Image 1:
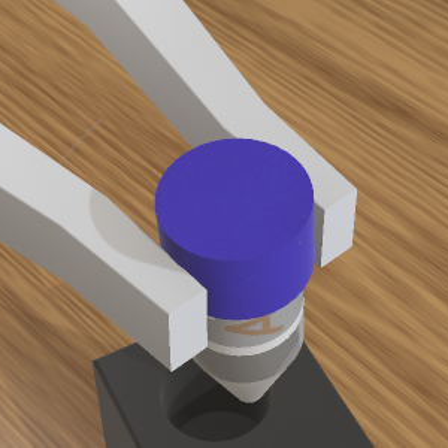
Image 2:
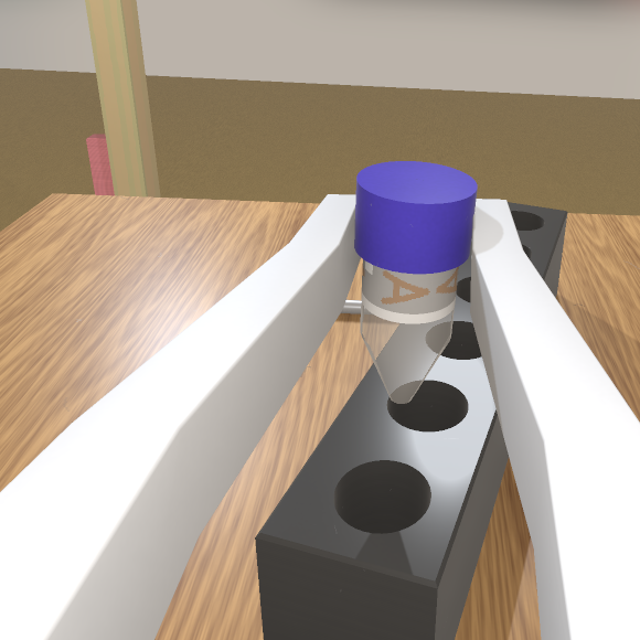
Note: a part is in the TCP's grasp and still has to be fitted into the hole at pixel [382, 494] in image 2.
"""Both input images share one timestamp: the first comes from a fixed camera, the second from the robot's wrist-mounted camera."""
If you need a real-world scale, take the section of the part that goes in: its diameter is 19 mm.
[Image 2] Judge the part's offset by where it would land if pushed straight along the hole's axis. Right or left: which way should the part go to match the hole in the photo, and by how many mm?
Left, 3.4 mm
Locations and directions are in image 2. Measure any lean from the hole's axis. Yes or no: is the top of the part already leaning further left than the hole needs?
no
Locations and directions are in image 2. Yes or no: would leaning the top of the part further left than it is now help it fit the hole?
yes
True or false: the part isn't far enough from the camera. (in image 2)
False
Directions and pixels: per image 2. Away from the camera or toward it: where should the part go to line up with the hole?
Toward it
